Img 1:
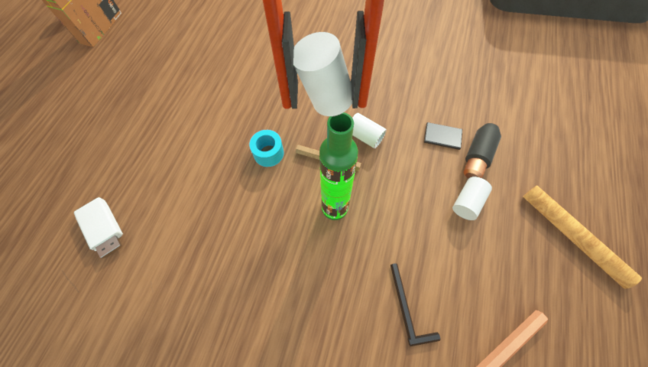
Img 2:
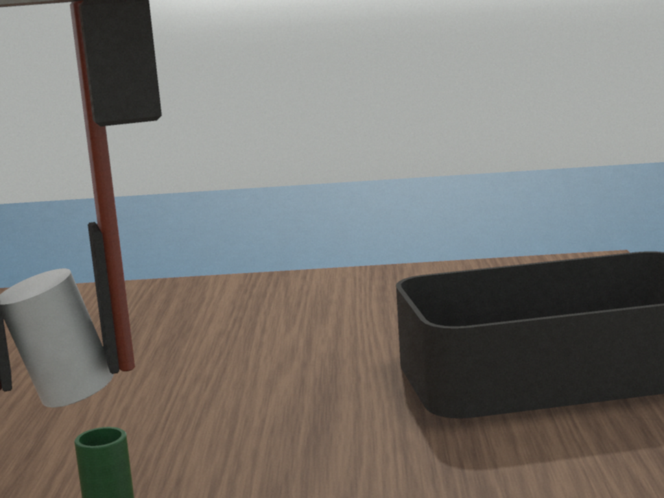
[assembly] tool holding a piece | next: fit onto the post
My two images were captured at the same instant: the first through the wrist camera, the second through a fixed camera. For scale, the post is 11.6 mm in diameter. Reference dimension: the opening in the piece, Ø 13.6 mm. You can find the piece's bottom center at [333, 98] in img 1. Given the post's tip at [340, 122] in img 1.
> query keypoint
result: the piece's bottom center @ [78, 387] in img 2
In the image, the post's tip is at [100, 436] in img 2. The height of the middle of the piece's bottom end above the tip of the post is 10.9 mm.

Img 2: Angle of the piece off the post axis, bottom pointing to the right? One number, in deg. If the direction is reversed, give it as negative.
+15
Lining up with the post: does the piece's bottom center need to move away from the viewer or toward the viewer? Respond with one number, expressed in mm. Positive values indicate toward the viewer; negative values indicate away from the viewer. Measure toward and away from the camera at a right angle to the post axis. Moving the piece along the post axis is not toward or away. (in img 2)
+3.9
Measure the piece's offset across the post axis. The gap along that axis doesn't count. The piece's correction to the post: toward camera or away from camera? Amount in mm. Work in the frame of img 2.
Toward camera, 3.9 mm.
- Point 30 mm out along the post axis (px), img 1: [343, 73]
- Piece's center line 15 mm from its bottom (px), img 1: [323, 73]
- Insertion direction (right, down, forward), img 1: [0.01, 0.42, 0.91]
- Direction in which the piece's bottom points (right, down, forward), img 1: [0.26, 0.41, 0.87]
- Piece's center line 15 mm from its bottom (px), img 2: [52, 329]
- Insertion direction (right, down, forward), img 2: [0.07, 0.97, 0.25]
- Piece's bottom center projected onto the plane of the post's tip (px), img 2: [84, 432]
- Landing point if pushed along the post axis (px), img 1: [333, 114]
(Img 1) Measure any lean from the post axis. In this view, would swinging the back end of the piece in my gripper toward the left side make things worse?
Yes
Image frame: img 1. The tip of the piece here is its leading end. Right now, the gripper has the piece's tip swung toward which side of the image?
Right
